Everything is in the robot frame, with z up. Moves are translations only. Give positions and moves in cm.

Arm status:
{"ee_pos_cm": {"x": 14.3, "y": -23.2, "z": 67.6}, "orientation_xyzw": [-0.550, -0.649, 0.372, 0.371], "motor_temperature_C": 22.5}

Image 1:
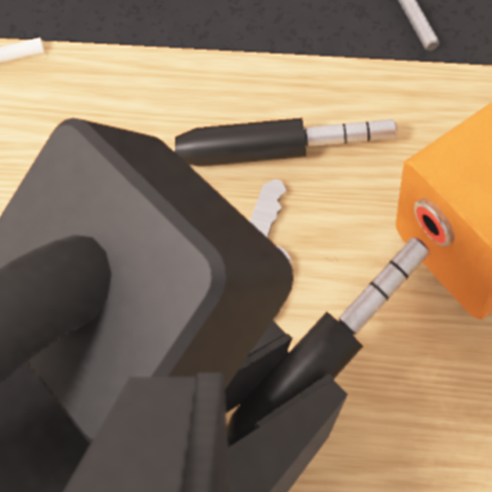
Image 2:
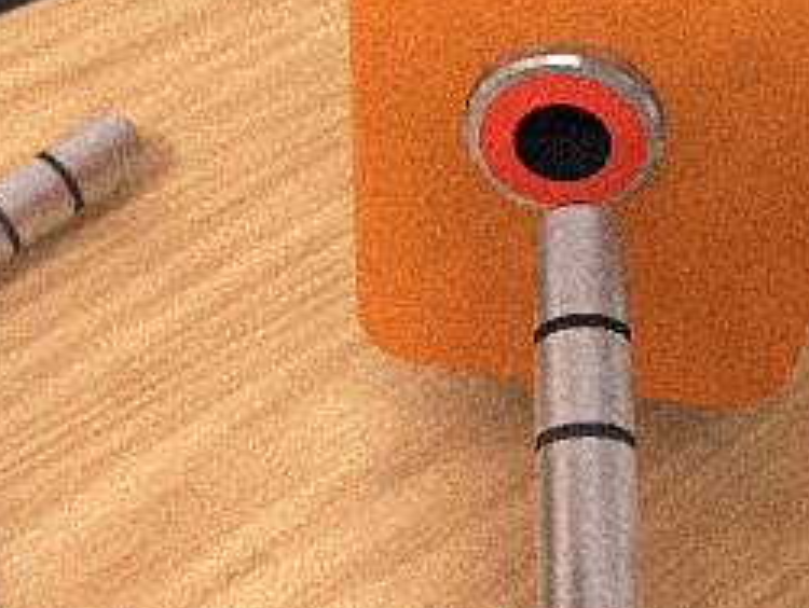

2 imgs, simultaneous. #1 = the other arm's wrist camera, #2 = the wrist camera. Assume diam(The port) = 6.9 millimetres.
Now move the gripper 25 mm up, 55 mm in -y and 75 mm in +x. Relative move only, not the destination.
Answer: {"x": 7.5, "y": -5.5, "z": 2.5}
